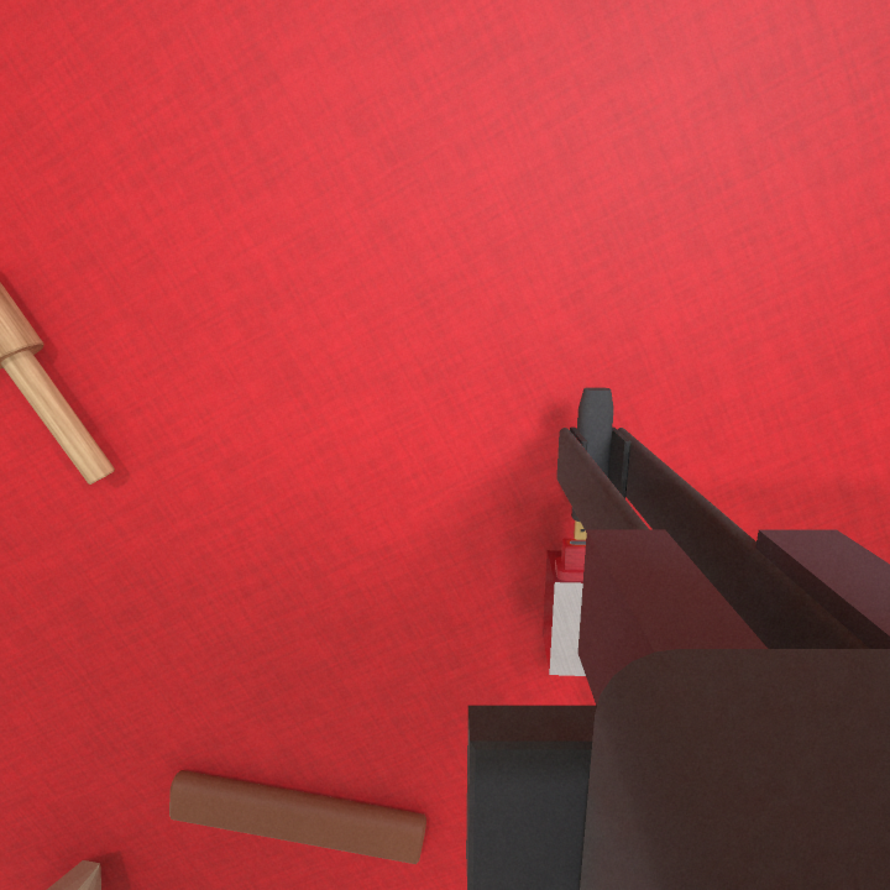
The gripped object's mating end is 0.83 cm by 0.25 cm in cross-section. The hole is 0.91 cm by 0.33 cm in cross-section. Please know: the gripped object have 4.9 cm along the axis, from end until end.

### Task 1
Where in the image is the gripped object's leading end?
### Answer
(586,538)
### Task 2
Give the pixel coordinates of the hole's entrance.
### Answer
(583,543)
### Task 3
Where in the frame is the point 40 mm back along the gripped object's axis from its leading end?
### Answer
(595,417)
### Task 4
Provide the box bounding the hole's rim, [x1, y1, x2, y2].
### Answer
[569, 540, 597, 545]
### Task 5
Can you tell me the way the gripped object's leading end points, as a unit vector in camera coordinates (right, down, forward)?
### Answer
[0.00, 0.96, 0.28]
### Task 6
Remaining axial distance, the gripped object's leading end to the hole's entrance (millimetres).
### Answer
3 mm
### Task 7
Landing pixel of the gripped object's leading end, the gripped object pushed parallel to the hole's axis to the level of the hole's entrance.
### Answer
(585,548)
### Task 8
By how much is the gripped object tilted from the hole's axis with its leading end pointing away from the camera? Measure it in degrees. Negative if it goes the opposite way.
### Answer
0
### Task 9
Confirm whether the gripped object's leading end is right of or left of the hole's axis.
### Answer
Right
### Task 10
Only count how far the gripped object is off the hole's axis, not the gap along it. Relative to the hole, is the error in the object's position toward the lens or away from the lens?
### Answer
Toward the lens
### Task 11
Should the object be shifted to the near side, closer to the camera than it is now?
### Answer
No
